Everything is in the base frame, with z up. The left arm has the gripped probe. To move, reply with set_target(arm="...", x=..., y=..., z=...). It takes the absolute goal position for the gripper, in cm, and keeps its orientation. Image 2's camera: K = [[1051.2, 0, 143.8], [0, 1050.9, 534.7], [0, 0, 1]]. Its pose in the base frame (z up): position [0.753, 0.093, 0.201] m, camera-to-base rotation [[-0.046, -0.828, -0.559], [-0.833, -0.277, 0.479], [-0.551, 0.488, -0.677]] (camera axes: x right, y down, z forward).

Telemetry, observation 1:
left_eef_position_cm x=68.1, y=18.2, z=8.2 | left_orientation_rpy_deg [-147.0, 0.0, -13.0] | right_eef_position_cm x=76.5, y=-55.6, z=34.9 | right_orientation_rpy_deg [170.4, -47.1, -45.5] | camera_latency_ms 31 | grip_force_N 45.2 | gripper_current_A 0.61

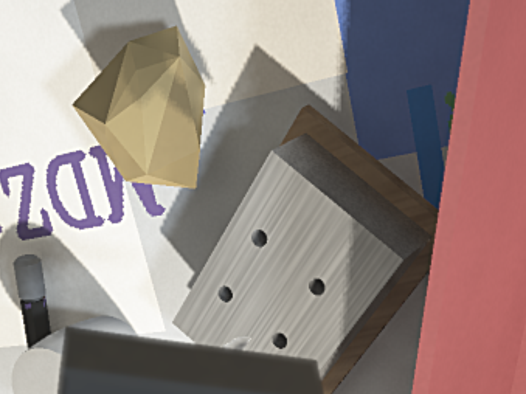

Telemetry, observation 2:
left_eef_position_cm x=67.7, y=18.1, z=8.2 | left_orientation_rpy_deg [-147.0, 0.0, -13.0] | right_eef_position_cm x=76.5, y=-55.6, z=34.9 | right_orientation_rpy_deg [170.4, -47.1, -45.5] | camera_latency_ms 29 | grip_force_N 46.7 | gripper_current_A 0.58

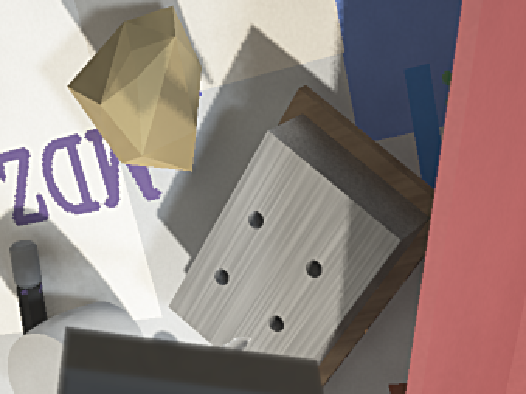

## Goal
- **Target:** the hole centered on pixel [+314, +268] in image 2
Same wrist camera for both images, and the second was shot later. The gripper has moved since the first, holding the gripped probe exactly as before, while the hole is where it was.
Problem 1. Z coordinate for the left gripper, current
8.2 cm
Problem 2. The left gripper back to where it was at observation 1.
set_target(arm="left", x=68.1, y=18.2, z=8.2)
